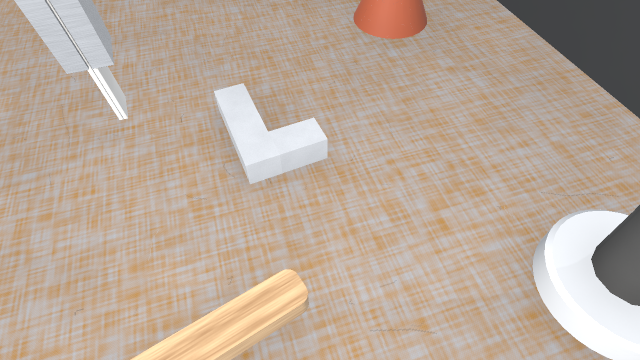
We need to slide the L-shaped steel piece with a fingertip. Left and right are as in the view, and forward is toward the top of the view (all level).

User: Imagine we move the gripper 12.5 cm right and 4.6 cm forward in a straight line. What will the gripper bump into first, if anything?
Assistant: Nothing
